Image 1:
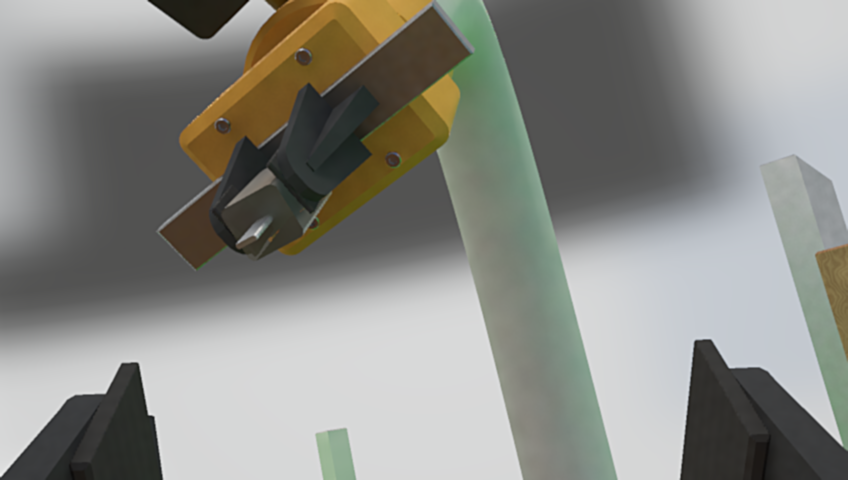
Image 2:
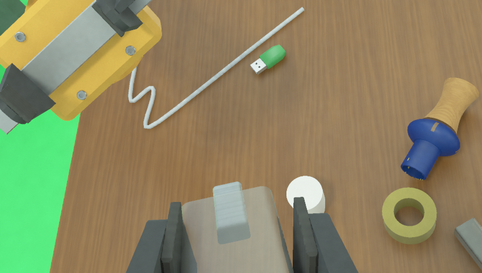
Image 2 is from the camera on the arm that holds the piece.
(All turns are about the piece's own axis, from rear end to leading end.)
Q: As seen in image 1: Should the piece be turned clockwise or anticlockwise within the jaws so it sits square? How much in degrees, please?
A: Anticlockwise, 9°
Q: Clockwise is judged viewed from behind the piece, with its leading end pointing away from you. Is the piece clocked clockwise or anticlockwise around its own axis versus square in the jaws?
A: Anticlockwise
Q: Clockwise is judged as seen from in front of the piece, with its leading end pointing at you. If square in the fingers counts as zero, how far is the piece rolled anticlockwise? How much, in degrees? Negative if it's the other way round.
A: -9
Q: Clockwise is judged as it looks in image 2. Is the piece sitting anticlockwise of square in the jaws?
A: Yes
